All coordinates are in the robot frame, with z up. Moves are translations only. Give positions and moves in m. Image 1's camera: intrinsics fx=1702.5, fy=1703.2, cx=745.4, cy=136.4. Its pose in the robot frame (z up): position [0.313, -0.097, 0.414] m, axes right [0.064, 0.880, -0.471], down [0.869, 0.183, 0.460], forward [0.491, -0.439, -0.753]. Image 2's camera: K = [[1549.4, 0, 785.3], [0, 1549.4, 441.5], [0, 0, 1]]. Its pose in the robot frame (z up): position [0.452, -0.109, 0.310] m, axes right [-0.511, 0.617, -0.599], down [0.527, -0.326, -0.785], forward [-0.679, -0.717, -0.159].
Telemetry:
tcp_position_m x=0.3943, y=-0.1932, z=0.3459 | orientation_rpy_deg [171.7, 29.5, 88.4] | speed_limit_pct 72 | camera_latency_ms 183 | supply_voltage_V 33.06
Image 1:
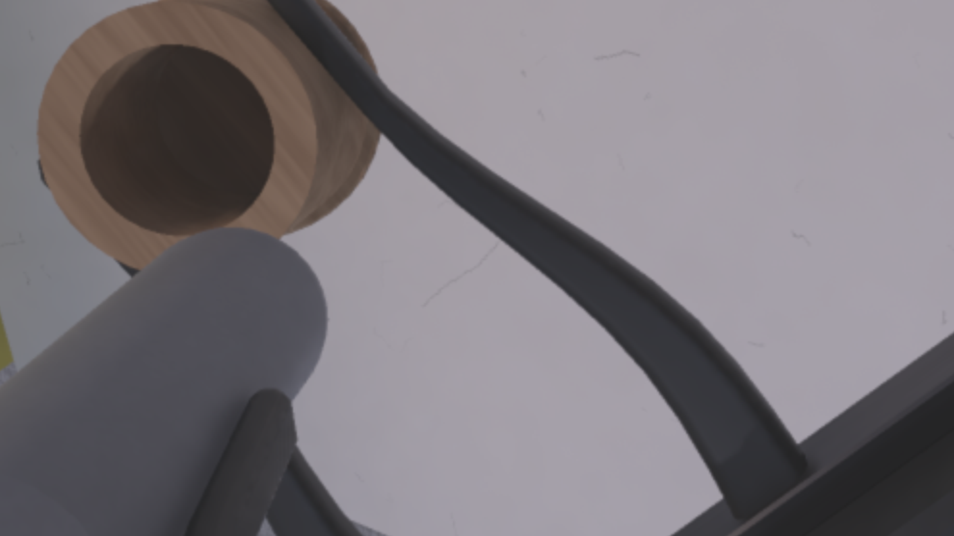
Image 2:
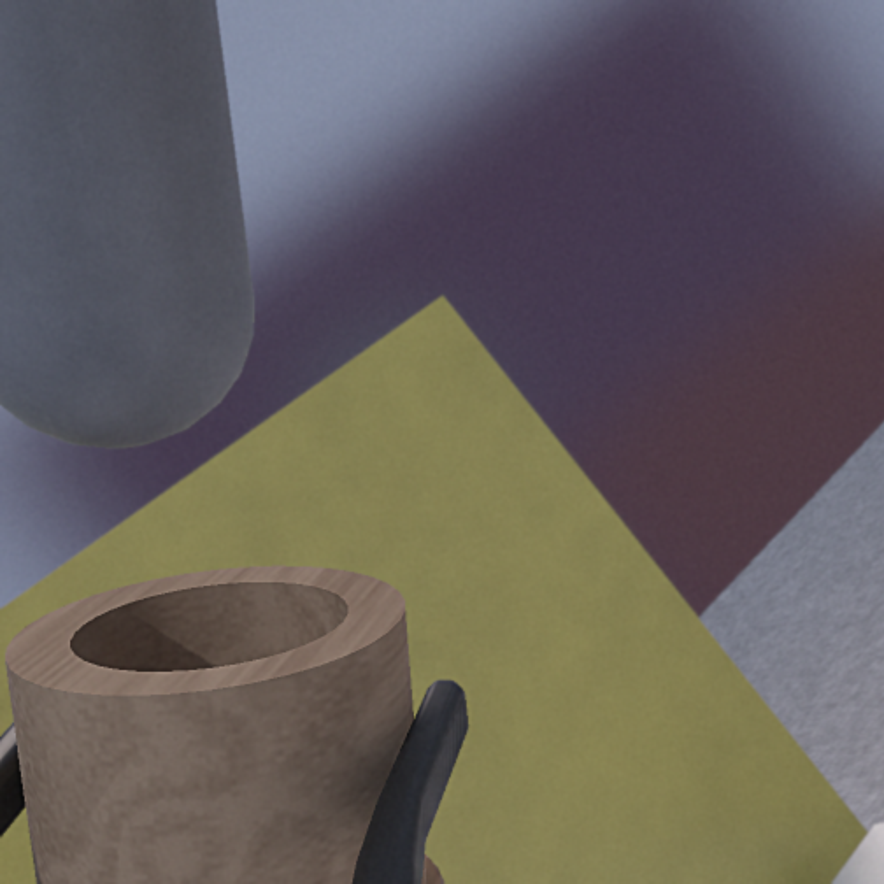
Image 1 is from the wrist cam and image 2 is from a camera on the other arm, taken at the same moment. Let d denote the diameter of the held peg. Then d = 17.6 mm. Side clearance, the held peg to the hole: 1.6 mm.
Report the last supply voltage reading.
33.06 V

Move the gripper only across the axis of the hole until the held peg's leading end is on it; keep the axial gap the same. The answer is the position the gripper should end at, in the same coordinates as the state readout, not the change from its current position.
x=0.3820, y=-0.2059, z=0.3479
